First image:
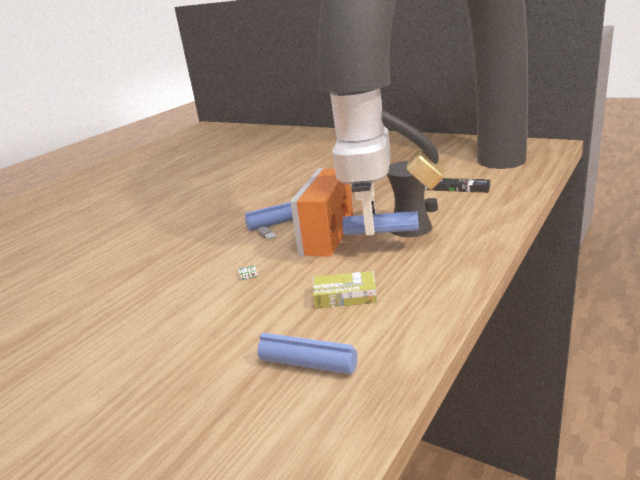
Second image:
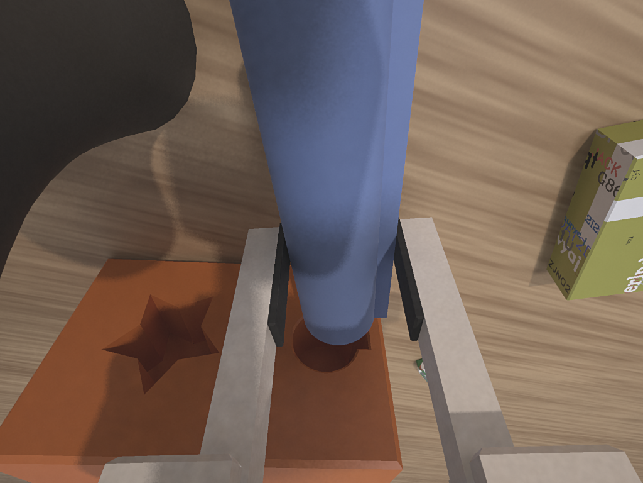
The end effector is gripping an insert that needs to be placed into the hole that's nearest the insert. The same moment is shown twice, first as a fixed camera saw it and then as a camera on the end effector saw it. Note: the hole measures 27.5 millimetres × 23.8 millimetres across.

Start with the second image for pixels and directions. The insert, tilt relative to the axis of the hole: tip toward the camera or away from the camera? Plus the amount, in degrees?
away, 3 deg

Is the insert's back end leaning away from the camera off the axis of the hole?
no

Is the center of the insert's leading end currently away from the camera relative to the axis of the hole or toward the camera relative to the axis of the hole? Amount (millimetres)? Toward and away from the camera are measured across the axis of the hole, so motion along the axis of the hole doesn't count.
away, 2 mm

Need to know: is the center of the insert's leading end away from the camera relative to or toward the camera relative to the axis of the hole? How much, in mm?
away, 2 mm

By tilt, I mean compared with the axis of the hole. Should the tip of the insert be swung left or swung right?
It should be swung left.

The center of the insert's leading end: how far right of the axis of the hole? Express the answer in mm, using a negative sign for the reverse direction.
+3

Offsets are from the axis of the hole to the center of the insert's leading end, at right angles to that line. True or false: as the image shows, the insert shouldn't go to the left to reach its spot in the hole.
False

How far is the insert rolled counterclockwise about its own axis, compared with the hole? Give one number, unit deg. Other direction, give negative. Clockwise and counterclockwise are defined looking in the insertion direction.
0
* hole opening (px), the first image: (333, 223)
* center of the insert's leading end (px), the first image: (344, 225)
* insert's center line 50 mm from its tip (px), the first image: (383, 223)
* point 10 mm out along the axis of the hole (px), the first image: (341, 223)
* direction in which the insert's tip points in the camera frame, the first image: [-0.98, 0.06, 0.21]
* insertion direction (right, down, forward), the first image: [-0.95, -0.03, 0.31]
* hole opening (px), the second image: (325, 338)
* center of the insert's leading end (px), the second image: (338, 313)
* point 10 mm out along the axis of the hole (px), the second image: (327, 323)
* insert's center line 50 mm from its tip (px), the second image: (328, 195)
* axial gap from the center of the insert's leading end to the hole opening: 14 mm
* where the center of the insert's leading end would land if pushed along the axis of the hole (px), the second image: (335, 335)
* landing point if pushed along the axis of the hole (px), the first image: (333, 225)
